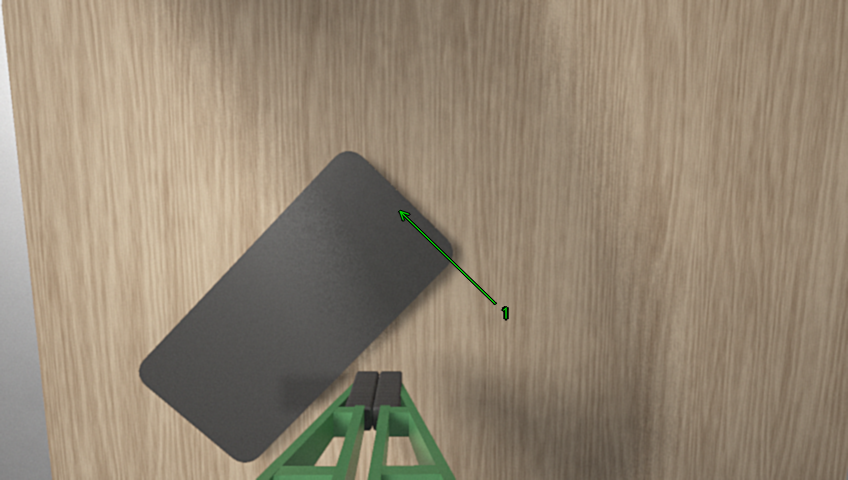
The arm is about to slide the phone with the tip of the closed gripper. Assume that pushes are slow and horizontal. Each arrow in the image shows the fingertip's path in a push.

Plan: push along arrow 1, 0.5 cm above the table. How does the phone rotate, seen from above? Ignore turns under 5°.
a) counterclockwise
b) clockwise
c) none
a
